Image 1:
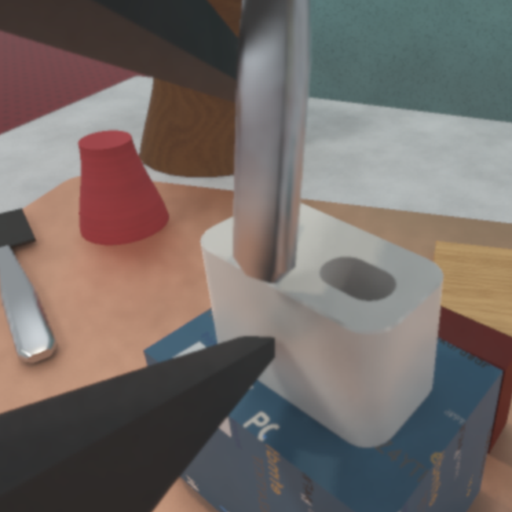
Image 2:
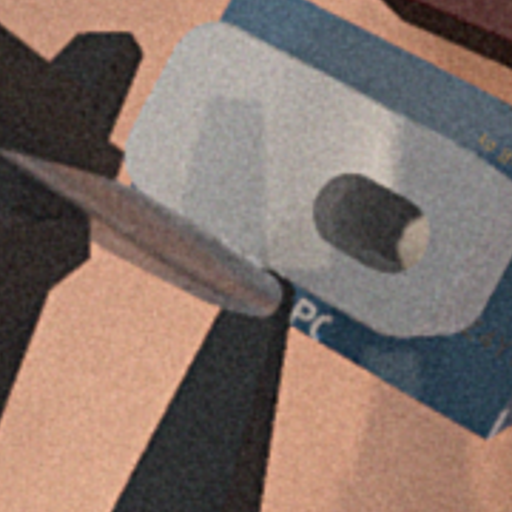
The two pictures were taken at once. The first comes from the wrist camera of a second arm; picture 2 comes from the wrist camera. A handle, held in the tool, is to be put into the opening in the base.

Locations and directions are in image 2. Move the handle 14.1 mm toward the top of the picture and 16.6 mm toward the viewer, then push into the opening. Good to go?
No. Swing the handle's back end 8° toward the bottom of the picture and 4° away from the viewer, pivoting on its leading end. Roll it 15° clockwise, as seen from its back end. Then make that move, and push it straight in.
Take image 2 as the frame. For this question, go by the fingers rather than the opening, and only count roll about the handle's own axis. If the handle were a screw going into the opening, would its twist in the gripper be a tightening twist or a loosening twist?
It would be a tightening twist of 14 degrees.
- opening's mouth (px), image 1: (357, 277)
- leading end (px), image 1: (263, 275)
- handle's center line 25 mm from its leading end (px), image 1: (268, 167)
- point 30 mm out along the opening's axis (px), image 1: (357, 164)
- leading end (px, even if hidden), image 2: (243, 292)
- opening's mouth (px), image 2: (370, 223)
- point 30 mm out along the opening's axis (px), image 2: (315, 206)
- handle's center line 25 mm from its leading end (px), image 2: (197, 265)
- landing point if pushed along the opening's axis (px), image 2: (258, 293)
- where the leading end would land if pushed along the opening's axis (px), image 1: (265, 300)
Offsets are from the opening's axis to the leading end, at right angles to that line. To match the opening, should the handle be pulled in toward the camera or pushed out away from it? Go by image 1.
Pushed out
